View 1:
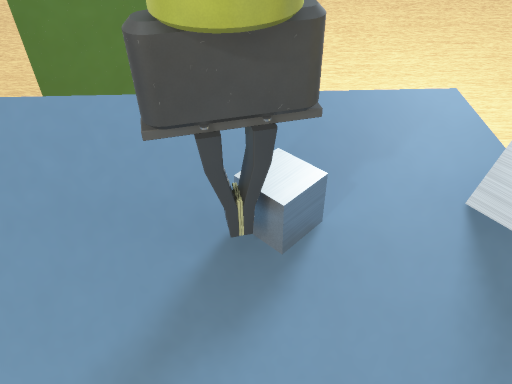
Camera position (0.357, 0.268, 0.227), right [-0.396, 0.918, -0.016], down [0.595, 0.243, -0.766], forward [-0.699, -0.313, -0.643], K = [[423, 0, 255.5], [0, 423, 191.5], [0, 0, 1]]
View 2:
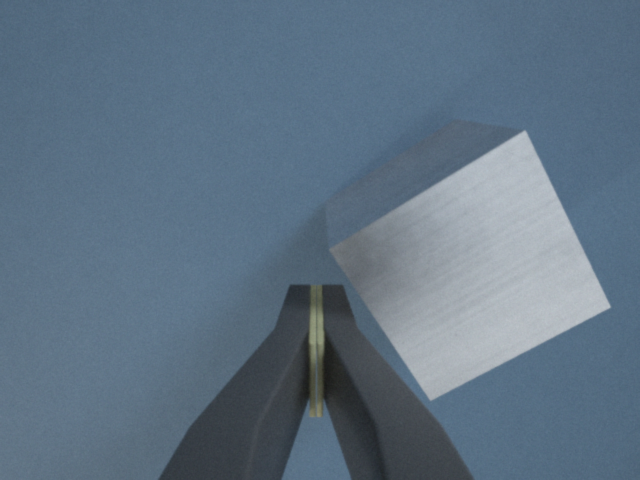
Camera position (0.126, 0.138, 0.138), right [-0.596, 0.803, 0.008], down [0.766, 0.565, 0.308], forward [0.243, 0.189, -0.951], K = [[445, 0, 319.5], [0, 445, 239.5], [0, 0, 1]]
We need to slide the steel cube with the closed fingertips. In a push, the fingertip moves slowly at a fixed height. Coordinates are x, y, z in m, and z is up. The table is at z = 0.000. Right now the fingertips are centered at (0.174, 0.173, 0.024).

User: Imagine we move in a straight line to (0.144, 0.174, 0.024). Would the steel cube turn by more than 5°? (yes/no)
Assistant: yes

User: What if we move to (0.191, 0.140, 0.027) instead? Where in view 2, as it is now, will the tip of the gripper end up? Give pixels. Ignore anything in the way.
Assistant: (183, 303)
